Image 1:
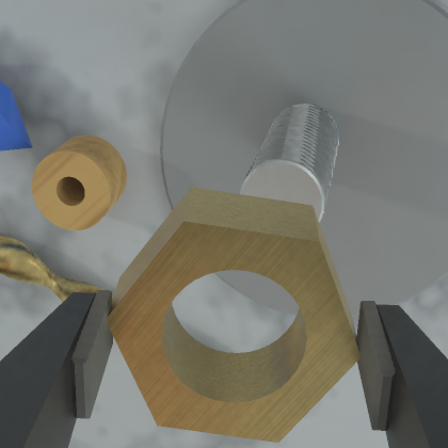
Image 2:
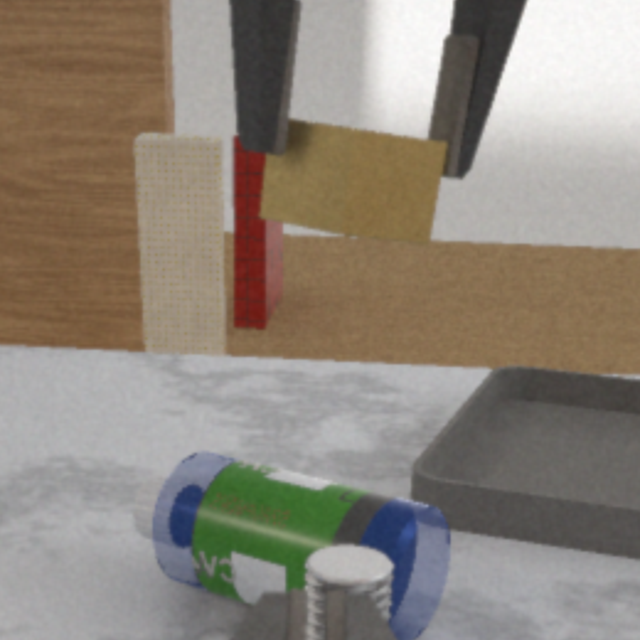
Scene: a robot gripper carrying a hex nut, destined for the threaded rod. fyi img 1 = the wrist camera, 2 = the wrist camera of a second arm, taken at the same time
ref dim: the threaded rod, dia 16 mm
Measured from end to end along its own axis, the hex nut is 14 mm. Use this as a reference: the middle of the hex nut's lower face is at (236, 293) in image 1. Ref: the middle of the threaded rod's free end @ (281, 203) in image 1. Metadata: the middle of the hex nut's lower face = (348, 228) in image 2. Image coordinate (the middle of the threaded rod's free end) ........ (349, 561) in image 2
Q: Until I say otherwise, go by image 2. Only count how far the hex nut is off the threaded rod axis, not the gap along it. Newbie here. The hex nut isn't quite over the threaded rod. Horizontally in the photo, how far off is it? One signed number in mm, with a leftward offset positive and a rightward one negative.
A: +2.6 mm

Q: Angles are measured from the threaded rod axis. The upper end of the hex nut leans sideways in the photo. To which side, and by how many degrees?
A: Right, 6.2°

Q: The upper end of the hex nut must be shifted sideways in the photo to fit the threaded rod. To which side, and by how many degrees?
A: Left, 6.2°

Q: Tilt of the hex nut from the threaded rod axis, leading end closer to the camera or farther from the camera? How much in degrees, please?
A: closer, 4.3 deg

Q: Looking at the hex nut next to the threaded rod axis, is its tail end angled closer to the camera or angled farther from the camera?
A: farther

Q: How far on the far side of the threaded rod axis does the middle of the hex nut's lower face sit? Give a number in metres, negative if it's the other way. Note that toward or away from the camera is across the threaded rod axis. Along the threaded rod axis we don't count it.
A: +0.0037

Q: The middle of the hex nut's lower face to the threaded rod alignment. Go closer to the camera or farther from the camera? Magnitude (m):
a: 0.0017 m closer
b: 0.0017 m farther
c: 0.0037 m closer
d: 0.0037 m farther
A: c

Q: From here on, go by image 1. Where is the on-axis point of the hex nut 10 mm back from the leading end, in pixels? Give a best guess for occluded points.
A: (234, 325)

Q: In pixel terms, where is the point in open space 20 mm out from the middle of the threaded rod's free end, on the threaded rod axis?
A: (267, 240)

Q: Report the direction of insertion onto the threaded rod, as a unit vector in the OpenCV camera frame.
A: [0.16, -0.48, 0.86]

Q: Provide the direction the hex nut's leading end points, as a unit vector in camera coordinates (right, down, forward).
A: [0.02, -0.48, 0.88]

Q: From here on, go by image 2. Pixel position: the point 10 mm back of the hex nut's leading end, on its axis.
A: (358, 156)

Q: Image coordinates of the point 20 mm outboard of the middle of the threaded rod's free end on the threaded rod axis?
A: (354, 452)

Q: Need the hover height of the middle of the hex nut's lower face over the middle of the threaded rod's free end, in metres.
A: 0.0543 m

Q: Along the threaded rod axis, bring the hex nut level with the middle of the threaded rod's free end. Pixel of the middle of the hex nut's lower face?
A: (335, 552)

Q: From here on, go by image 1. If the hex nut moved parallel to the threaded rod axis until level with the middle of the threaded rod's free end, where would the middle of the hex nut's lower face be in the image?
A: (281, 178)
